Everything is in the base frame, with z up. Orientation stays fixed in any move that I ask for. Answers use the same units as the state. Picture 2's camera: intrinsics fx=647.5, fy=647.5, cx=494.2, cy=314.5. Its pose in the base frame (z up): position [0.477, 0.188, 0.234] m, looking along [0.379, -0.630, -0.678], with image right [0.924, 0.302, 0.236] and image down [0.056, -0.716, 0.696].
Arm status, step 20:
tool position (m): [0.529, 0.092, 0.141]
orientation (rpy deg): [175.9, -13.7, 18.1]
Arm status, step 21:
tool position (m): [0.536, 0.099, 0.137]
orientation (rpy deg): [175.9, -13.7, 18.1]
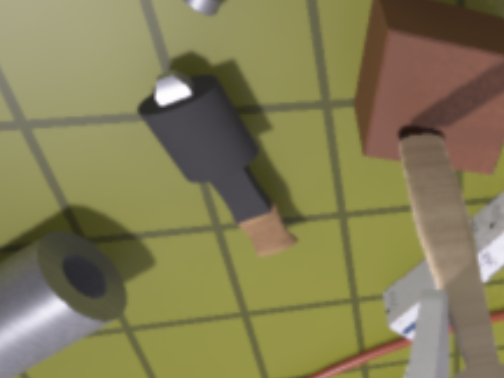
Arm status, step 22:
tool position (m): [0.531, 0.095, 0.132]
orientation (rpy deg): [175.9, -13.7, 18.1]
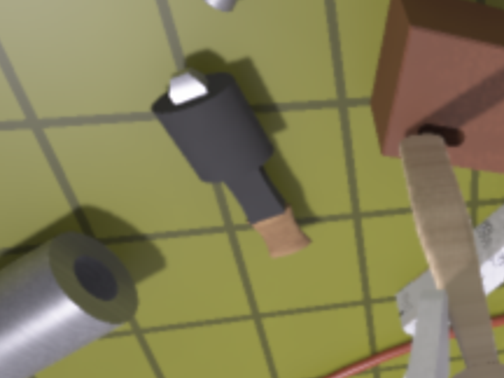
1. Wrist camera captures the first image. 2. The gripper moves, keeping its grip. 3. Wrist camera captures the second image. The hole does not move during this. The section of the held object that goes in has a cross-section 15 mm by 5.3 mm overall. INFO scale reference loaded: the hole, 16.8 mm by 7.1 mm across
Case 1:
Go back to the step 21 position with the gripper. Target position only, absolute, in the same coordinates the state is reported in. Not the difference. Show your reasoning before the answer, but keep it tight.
Now at [0.531, 0.095, 0.132]
Move by [0.005, 0.004, 0.005]
x: 0.531 + 0.005 = 0.536
y: 0.095 + 0.004 = 0.099
z: 0.132 + 0.005 = 0.137
Answer: [0.536, 0.099, 0.137]

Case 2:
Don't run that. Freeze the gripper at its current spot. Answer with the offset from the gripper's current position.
[0.000, 0.000, 0.000]
